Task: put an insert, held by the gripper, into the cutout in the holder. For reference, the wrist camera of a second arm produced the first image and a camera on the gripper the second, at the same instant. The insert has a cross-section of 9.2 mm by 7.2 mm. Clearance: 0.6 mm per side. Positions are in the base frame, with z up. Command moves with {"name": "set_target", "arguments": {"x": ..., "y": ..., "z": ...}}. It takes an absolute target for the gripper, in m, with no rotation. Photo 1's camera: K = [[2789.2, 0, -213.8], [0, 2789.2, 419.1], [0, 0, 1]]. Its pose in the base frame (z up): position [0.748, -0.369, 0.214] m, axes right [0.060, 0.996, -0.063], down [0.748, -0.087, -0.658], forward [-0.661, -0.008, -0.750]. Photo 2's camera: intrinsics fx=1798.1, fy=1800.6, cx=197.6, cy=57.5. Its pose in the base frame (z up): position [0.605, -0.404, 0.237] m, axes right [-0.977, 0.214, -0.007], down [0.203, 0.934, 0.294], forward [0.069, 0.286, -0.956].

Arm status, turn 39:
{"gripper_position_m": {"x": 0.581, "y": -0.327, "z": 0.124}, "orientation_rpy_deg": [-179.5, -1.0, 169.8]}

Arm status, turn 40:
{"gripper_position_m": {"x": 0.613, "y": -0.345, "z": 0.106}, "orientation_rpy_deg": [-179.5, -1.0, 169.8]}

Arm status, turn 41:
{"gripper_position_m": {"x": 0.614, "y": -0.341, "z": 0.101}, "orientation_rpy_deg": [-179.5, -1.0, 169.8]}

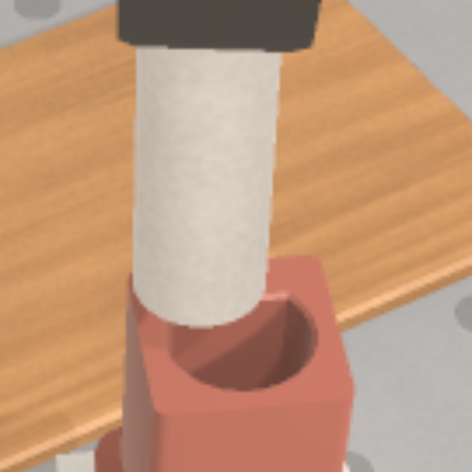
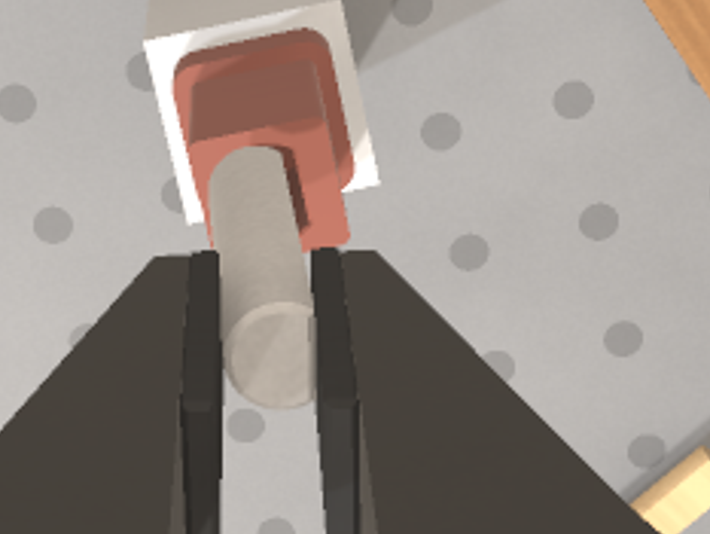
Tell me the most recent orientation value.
[-179.5, -1.0, 169.8]
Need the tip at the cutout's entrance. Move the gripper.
{"name": "set_target", "arguments": {"x": 0.613, "y": -0.338, "z": 0.095}}
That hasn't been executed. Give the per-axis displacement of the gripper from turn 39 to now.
{"x": 0.033, "y": -0.014, "z": -0.023}
